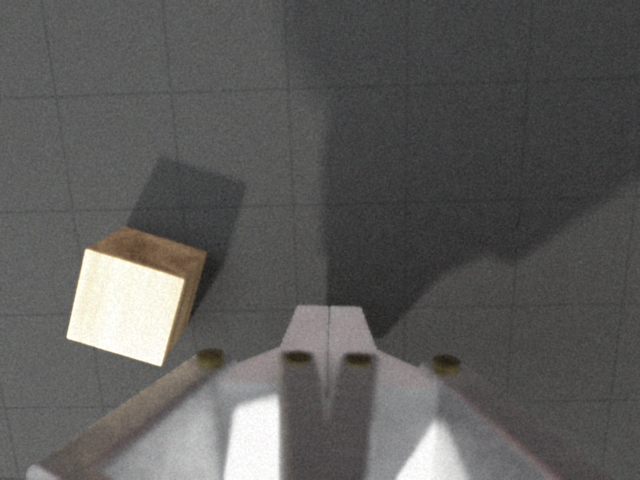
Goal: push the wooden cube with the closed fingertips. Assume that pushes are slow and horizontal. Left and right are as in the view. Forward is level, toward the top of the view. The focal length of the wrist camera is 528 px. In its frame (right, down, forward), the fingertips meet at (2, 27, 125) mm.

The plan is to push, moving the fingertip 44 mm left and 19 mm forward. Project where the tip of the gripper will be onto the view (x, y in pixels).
(138, 274)

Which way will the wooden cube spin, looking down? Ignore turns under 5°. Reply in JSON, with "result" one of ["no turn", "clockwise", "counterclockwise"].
{"result": "counterclockwise"}

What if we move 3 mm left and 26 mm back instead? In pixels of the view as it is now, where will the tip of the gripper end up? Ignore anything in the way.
(316, 449)

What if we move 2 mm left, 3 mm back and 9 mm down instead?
(320, 346)
